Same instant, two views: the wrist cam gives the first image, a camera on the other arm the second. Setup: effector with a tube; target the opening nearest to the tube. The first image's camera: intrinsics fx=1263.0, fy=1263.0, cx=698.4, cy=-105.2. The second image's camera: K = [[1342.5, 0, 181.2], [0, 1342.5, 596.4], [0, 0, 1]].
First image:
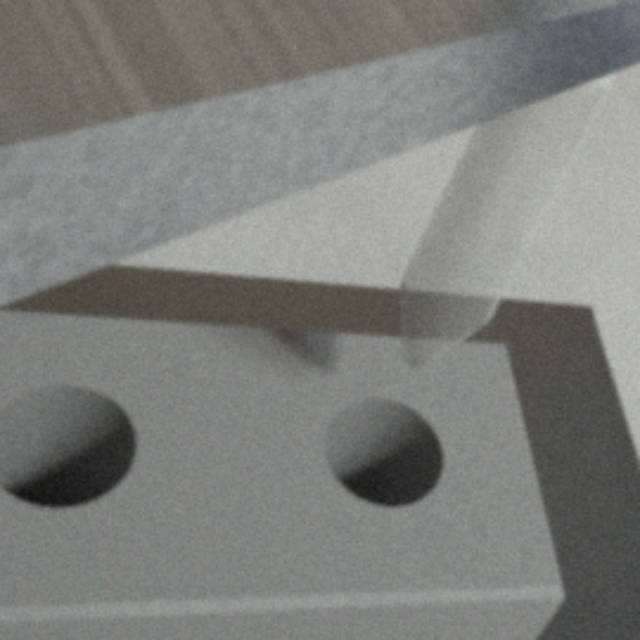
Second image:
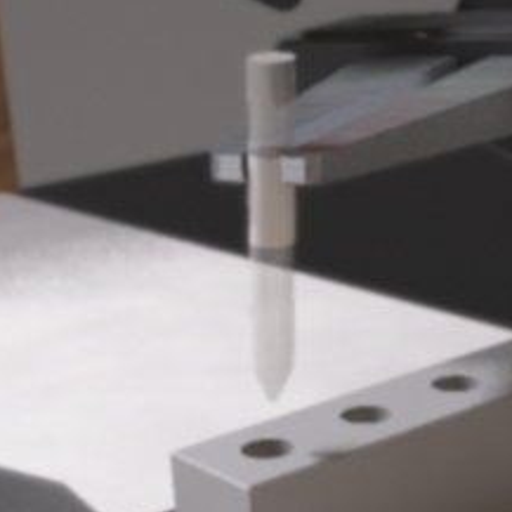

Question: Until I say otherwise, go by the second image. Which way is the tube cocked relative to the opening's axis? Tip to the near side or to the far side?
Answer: far side

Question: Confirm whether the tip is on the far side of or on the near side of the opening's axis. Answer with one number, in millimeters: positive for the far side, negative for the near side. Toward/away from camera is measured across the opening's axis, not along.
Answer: -0.4
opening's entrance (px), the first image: (385,450)
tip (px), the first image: (415,359)
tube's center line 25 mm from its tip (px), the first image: (521,149)
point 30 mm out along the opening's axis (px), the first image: (508,232)
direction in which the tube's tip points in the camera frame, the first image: [-0.44, 0.85, 0.29]
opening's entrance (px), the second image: (267,448)
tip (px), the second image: (272,399)
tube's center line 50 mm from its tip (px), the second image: (271,167)
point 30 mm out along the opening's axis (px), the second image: (260,316)
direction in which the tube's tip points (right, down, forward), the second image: [0.04, 0.84, 0.55]
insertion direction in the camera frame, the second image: [0.08, 0.88, 0.47]
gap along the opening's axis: 11.4 mm
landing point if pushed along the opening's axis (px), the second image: (275,448)
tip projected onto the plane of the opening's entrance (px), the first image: (372,438)
